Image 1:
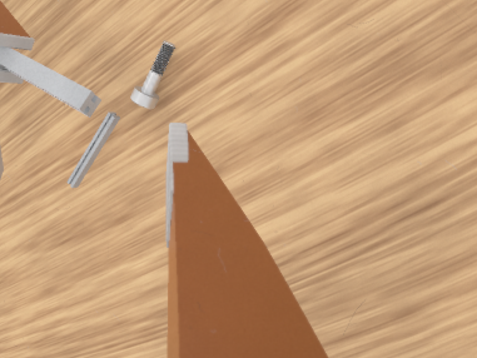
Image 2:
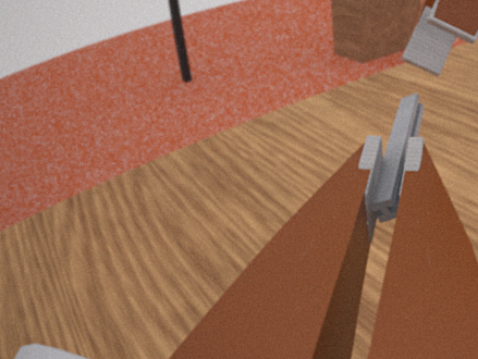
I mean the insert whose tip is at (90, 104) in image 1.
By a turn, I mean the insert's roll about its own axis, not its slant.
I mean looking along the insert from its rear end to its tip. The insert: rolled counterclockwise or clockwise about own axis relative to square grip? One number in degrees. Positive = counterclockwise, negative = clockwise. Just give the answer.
25
